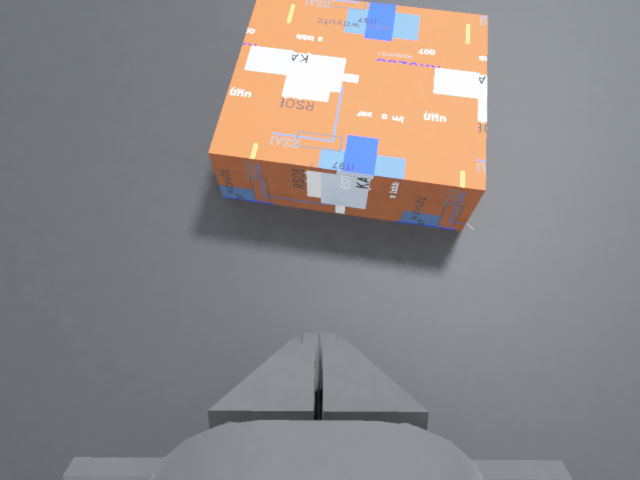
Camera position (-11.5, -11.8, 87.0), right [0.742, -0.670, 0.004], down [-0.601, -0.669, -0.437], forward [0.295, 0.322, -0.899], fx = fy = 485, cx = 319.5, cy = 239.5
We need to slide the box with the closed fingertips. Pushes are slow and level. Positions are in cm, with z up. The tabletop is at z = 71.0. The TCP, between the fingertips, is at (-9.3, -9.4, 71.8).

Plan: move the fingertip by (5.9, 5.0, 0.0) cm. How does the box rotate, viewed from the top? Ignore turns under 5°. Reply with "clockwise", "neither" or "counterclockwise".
neither
